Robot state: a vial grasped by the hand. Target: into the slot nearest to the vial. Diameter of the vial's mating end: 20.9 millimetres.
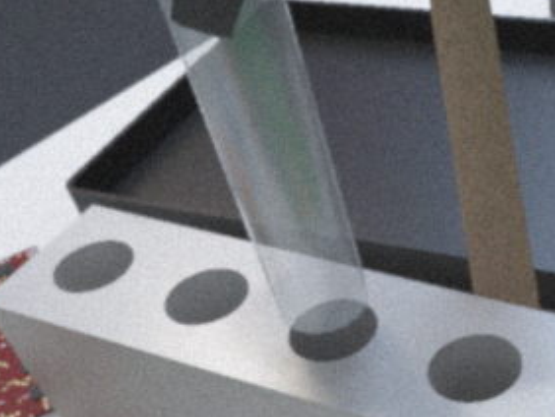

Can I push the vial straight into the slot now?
Yes. It's lined up and straight, so guide it straight in.
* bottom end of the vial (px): (325, 305)
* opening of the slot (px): (333, 329)
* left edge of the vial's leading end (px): (285, 317)
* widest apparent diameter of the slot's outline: 92 px
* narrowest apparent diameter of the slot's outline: 59 px
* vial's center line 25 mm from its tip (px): (295, 216)
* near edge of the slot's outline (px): (342, 358)
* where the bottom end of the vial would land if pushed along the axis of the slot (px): (333, 328)
